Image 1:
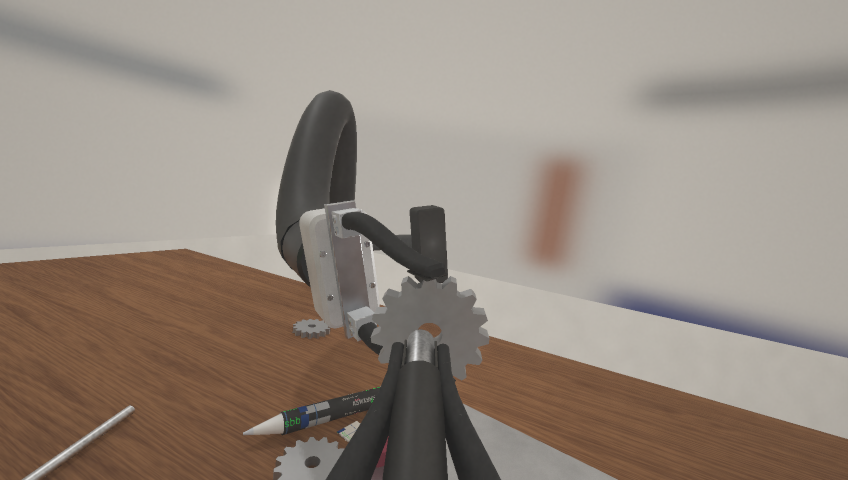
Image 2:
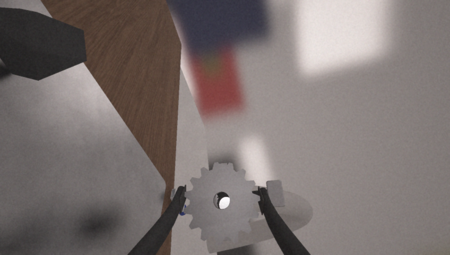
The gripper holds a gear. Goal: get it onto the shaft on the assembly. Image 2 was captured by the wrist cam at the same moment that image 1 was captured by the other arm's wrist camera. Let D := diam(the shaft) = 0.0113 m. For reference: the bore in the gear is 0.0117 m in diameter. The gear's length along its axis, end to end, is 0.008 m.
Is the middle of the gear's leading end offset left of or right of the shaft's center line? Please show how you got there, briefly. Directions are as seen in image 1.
Leading end at (429, 334), shaft at (420, 341)
Gap along the axis ≈ 11.0 mm
Pushed straight on, it lands at (429, 348)
Its miss has a component of 8.9 px right
Scale that way ≈ 2.35 px/mm
Offset = 8.9 / 2.35 = 3.8 mm
So: right

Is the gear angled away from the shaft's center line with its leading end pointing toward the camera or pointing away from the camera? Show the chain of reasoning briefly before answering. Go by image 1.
Leading end at (429, 334)
10 mm back along its center line: (430, 325)
If it were straight, that would be at (429, 324)
The difference has a component of 1.1 px away from the camera
At about 1.86 px/mm, that's 1.1 / 1.86 = 0.6 mm
Its back end leans asin(0.6 / 10) = 3° that way, so its leading end points toward the camera
So: toward

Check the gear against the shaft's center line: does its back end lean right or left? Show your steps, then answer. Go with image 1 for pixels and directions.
Leading end at (429, 334)
10 mm back along its center line: (430, 325)
If it were straight, that would be at (429, 324)
The difference has a component of 0.8 px right
At about 2.06 px/mm, that's 0.8 / 2.06 = 0.4 mm
Its back end leans asin(0.4 / 10) = 2° that way, so its leading end points left
So: right

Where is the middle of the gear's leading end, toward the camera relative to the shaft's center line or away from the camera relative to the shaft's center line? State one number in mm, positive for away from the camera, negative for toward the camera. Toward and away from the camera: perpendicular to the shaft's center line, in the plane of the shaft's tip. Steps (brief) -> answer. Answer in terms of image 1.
Leading end at (429, 334), shaft at (420, 341)
Gap along the axis ≈ 11.0 mm
Pushed straight on, it lands at (429, 348)
Its miss has a component of 6.4 px away from the camera
Scale that way ≈ 2.1 px/mm
Offset = 6.4 / 2.1 = 3.0 mm
So: 3.0
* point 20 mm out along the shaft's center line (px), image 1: (421, 319)
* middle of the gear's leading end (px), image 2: (222, 200)
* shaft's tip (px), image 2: (226, 204)
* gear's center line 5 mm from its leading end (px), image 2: (221, 200)
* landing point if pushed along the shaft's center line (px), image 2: (222, 199)

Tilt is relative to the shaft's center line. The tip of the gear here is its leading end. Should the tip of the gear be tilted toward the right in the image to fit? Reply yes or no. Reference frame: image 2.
no

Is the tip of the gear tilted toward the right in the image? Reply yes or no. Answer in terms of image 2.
yes
